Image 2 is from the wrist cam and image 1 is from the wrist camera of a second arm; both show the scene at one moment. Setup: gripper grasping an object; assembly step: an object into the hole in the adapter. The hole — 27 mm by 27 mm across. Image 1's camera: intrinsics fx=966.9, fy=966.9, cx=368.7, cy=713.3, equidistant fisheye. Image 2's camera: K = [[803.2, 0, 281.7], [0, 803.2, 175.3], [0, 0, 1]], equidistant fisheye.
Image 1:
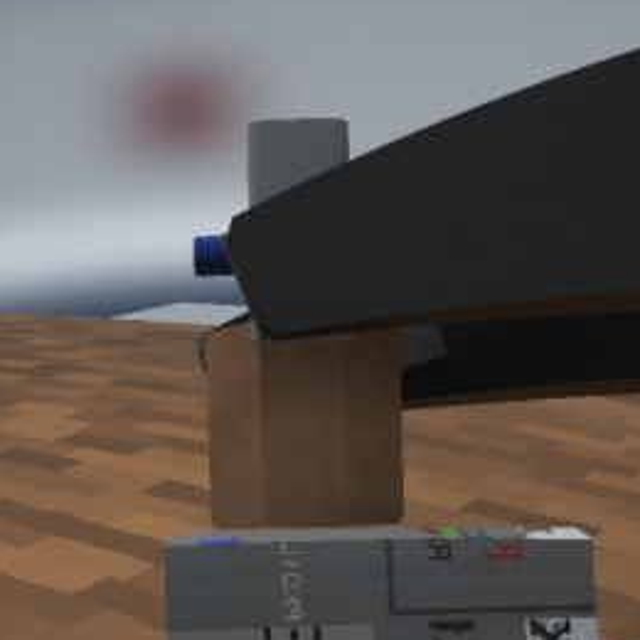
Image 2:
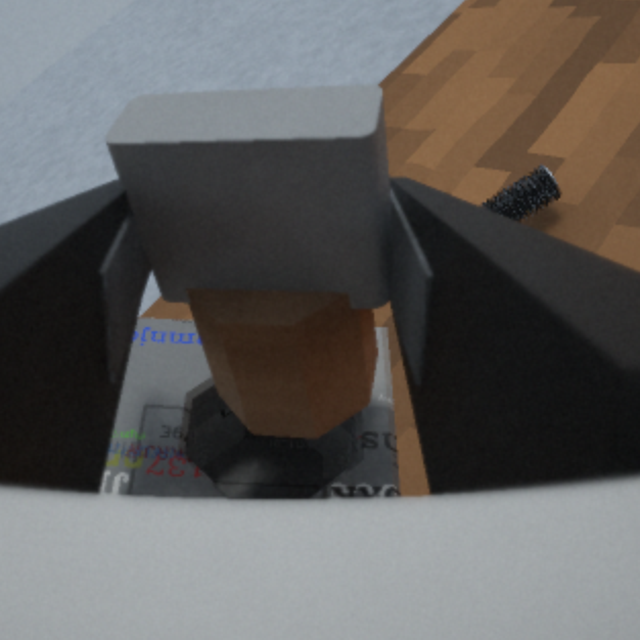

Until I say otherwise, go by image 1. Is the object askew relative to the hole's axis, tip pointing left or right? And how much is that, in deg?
1 degree left
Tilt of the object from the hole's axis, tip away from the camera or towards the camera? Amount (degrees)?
10 degrees away
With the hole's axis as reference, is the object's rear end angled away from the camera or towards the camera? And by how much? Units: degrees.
10 degrees towards
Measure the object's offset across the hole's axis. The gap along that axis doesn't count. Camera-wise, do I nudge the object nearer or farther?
nearer
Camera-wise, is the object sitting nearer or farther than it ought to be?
farther
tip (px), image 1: [308, 524]
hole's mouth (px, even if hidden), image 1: [357, 562]
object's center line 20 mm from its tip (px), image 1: [304, 373]
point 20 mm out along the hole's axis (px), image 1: [350, 410]
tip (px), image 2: [299, 379]
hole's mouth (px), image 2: [272, 426]
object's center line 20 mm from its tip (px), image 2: [279, 288]
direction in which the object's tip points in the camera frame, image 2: [0.16, 0.81, 0.56]
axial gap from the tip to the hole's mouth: 6 mm
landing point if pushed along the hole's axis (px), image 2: [298, 400]
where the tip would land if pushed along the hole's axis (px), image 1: [310, 567]
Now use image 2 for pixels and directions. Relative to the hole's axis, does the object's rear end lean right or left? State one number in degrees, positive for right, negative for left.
-10
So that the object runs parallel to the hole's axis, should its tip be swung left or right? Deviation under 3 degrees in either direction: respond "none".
left
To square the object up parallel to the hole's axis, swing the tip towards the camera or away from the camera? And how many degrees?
1 degree away
